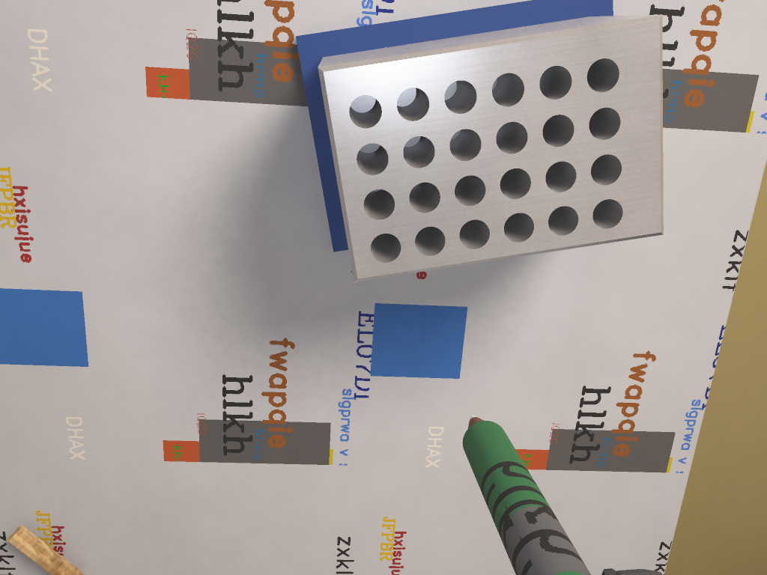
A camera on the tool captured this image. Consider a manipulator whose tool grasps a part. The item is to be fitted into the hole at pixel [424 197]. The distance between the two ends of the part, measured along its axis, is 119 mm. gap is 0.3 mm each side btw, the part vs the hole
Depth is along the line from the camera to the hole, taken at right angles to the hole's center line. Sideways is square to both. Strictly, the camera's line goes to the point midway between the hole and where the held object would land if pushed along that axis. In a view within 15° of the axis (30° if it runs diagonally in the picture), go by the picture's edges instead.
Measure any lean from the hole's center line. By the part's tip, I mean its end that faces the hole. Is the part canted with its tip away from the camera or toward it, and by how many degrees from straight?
Tip away from the camera, 10°

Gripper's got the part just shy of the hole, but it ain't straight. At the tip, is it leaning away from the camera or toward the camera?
Away

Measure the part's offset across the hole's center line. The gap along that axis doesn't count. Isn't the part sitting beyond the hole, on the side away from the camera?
Yes

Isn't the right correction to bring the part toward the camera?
Yes

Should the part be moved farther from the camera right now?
No
